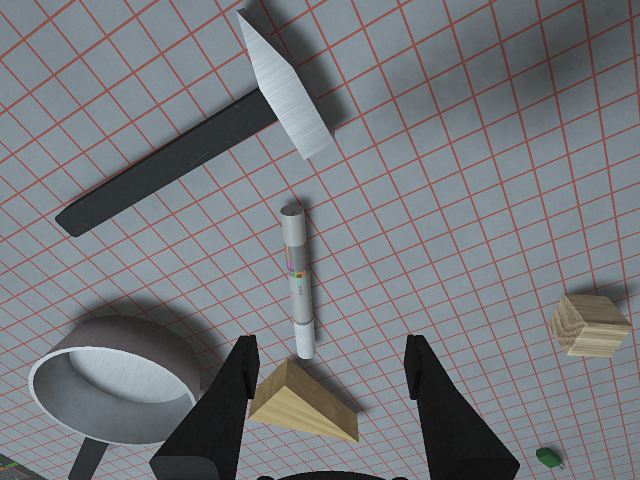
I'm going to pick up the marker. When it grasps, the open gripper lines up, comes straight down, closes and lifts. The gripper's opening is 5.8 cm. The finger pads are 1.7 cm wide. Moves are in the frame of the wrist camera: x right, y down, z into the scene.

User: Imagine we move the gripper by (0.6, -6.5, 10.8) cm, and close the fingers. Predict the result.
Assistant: A finger hits the marker on the way in.

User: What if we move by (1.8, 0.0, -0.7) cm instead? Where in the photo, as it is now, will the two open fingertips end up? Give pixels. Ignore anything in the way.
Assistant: (302, 354) and (457, 354)

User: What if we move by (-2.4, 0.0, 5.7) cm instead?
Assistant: (230, 319) and (337, 319)

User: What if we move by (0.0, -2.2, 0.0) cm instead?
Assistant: (257, 293) and (404, 293)

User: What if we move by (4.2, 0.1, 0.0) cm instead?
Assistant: (363, 350) and (511, 350)
